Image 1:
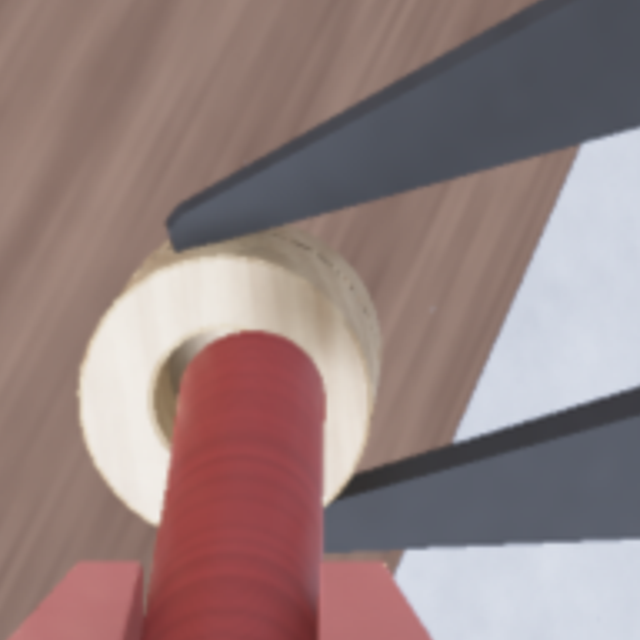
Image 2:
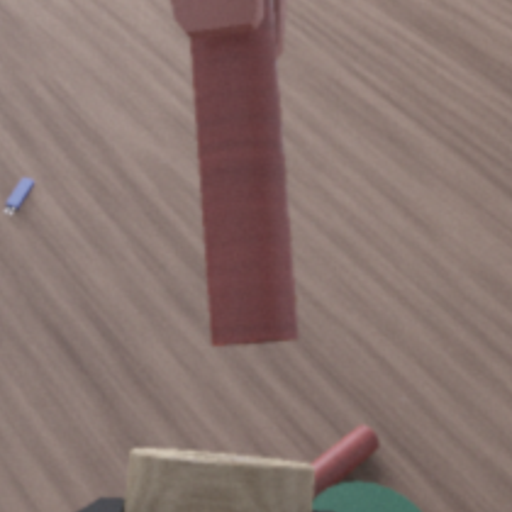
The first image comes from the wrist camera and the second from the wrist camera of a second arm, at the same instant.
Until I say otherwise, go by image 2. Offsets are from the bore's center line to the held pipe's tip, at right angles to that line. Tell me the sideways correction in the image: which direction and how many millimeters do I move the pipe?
Left, 3.3 mm
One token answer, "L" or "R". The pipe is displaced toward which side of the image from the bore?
R
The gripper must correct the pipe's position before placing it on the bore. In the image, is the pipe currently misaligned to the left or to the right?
To the right
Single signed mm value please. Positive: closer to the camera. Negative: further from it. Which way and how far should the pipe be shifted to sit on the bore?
-5.0
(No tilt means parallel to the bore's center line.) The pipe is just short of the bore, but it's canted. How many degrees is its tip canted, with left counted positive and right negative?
-9°
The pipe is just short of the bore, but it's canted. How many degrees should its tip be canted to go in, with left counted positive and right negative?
+9°
